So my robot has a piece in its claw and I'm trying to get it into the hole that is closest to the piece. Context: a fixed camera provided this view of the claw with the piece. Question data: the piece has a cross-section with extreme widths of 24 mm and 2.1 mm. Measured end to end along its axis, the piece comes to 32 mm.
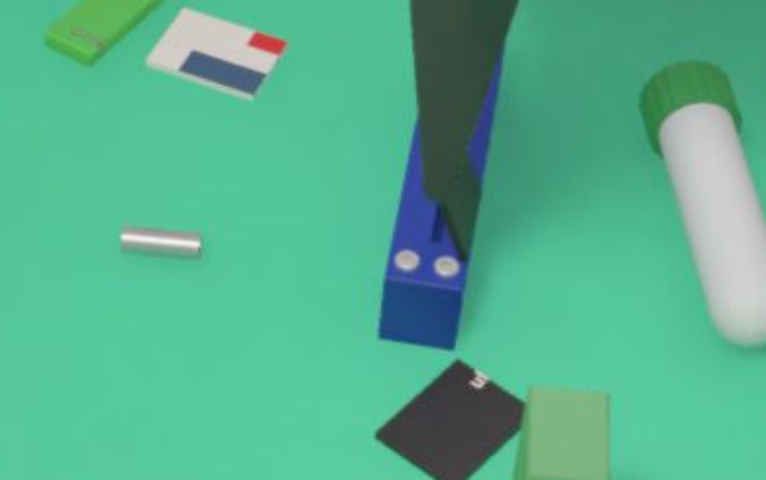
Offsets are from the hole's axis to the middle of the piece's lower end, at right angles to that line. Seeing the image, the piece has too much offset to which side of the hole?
The right

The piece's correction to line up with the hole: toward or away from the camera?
Away

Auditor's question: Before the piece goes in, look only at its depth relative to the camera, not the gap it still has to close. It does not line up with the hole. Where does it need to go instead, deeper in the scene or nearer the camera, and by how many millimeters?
Deeper in the scene, 9 mm

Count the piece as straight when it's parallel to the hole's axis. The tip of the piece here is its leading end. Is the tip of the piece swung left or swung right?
It's swung right.

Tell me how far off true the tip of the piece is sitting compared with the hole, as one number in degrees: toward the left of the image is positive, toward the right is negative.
-21°

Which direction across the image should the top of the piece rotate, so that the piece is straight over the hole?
Right
